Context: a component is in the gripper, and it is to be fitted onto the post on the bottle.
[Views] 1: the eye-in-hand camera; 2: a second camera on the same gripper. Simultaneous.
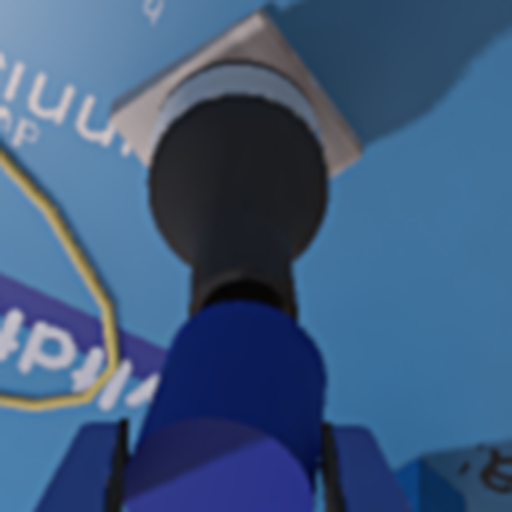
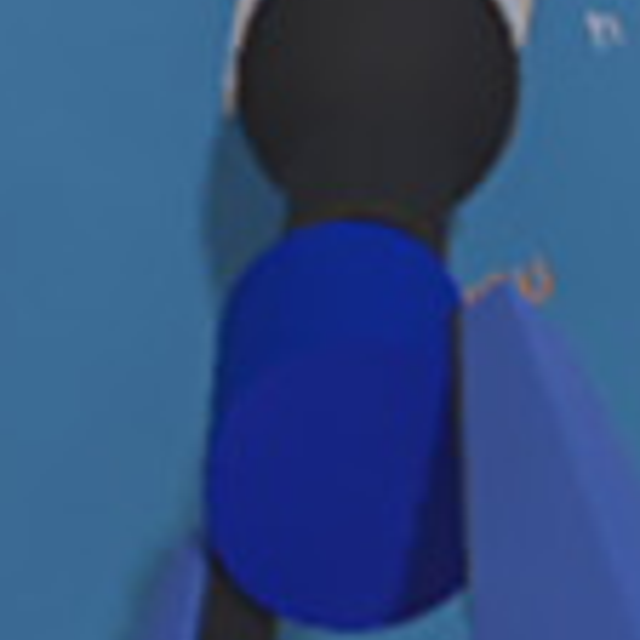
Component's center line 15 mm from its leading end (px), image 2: [352, 434]
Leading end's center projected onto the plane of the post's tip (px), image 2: [350, 277]
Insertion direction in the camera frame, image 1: [-0.02, -0.29, 0.96]
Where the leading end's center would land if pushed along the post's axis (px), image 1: [244, 327]

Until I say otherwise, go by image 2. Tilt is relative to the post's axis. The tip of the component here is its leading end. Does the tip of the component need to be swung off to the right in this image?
Yes.

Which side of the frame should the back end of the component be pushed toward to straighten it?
Left
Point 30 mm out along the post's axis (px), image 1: [249, 467]
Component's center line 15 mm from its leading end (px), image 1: [228, 452]
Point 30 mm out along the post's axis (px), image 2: [343, 513]

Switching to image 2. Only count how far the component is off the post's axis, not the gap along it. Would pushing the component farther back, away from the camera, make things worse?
No

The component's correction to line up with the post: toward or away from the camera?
Away
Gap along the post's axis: 10 mm
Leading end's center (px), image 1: [246, 372]
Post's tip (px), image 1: [243, 319]
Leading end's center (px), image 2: [343, 344]

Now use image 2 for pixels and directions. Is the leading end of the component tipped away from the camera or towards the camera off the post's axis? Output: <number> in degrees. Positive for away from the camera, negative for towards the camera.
8
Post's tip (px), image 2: [361, 286]

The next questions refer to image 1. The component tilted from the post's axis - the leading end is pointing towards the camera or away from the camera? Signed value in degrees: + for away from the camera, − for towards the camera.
-2
